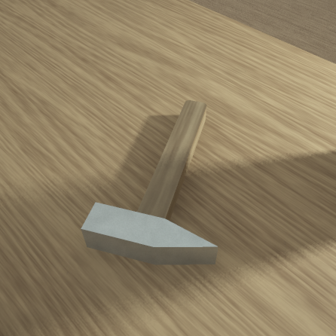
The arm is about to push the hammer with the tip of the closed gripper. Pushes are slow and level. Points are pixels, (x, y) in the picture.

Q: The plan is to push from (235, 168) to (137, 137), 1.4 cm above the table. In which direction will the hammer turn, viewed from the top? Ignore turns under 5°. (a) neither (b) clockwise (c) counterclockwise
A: c
